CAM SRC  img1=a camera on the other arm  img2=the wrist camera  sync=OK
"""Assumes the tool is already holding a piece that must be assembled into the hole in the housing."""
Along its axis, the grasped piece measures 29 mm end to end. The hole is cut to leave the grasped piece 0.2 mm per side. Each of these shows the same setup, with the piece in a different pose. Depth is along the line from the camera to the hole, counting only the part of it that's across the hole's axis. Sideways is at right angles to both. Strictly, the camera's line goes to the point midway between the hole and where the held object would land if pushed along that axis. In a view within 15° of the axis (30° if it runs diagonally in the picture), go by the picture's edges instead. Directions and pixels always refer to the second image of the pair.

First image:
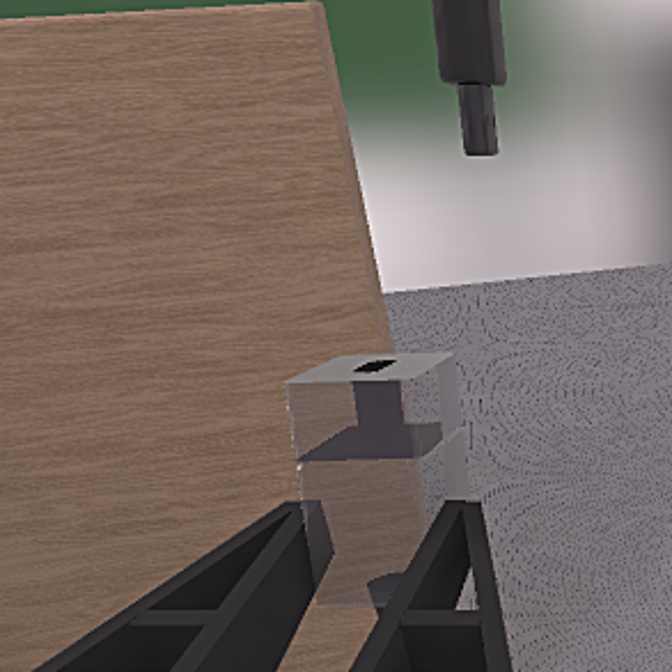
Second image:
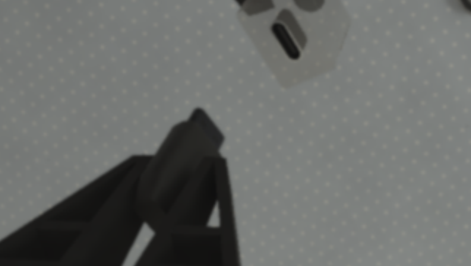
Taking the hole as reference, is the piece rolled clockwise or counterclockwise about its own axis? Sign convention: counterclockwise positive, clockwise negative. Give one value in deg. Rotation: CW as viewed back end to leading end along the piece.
2

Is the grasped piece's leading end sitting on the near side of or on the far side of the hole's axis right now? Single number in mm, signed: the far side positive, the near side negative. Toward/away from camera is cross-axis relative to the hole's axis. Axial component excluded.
12

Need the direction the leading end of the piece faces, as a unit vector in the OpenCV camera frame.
[0.05, -0.56, 0.83]

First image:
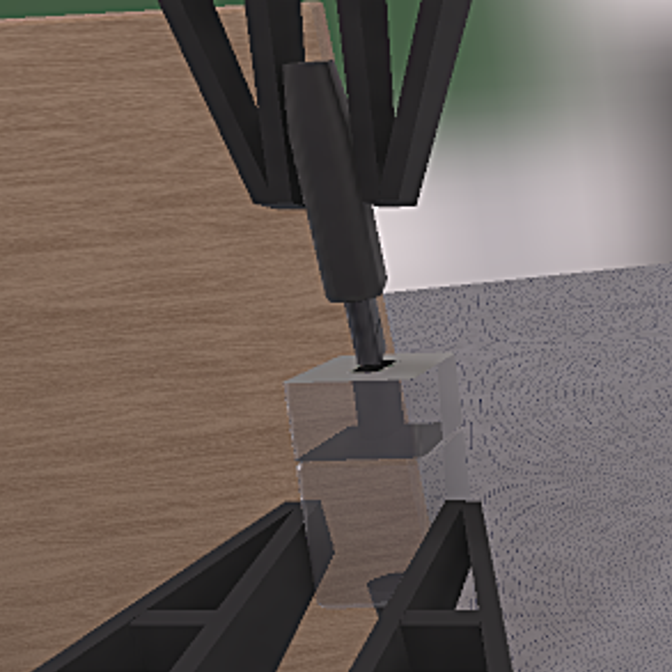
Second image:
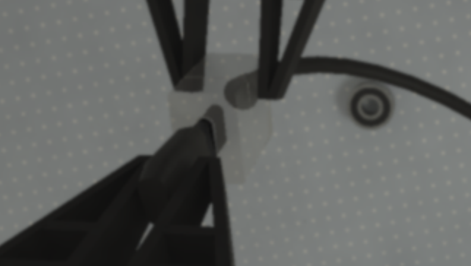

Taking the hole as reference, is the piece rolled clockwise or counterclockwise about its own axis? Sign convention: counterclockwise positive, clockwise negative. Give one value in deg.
10

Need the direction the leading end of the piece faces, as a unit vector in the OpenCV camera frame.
[-0.01, -0.36, 0.93]

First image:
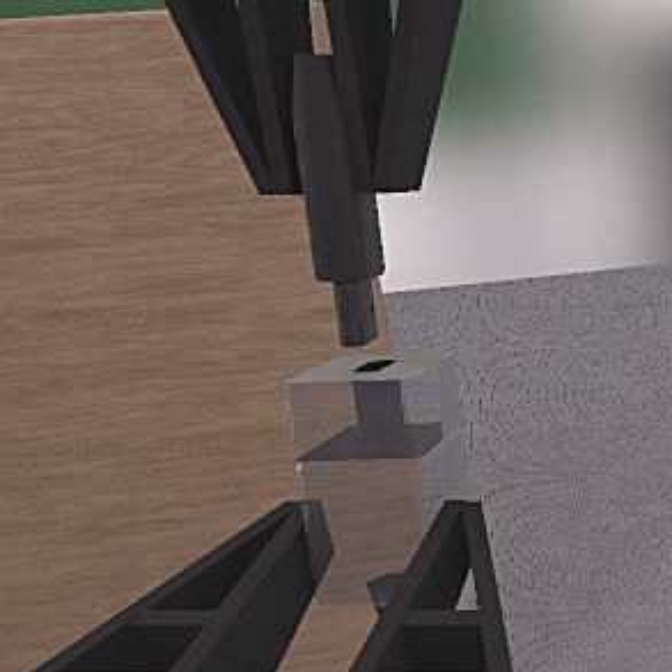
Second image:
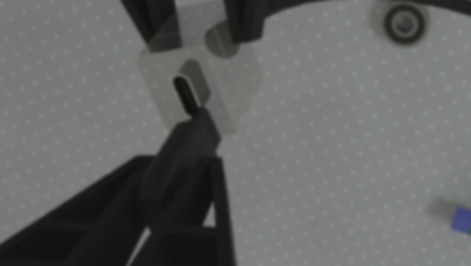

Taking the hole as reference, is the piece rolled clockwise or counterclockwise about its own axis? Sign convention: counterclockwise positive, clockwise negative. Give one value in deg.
3

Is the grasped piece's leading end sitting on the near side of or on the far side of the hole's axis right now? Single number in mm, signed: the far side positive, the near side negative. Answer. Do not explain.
2

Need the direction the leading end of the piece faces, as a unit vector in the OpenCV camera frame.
[0.05, -0.56, 0.83]
